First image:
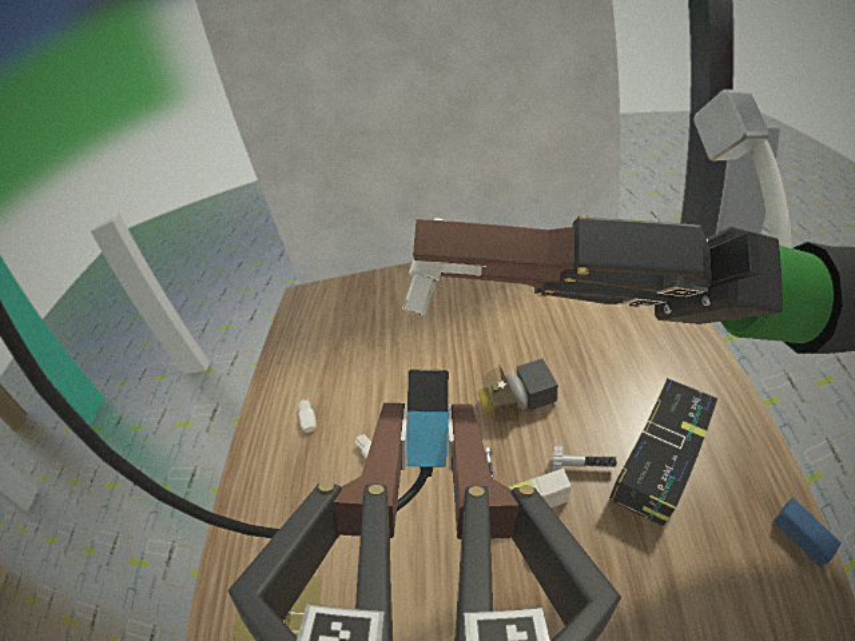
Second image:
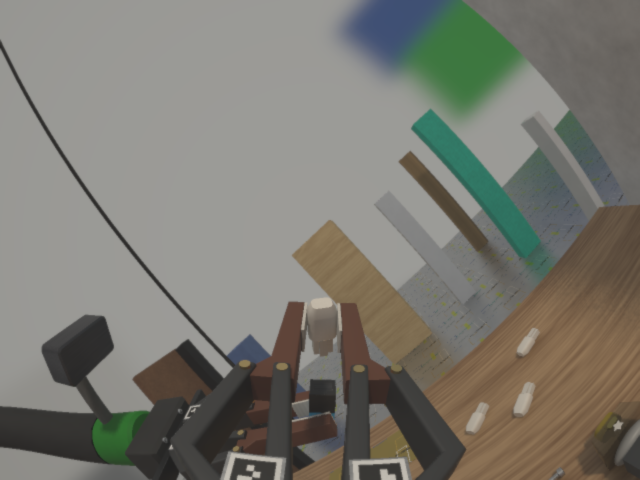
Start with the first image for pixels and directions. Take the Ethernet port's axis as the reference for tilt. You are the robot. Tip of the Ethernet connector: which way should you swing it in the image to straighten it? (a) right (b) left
a
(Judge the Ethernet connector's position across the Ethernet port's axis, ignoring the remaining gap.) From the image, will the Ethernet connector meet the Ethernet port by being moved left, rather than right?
No
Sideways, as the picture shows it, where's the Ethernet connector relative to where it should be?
Too far left
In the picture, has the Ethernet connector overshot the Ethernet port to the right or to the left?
It has overshot to the left.
